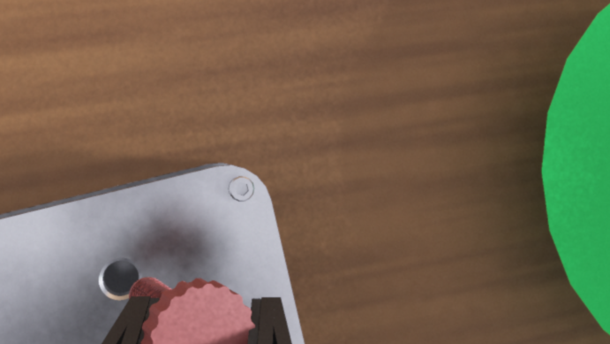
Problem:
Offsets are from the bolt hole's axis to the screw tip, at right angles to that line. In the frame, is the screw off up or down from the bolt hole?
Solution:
up
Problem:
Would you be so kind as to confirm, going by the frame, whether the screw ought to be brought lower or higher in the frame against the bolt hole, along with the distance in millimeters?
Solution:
Lower, 1.8 mm
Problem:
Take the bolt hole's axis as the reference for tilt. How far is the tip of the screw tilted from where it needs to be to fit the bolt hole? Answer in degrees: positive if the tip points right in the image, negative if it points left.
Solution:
-16°
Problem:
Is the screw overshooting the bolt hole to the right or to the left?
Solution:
right
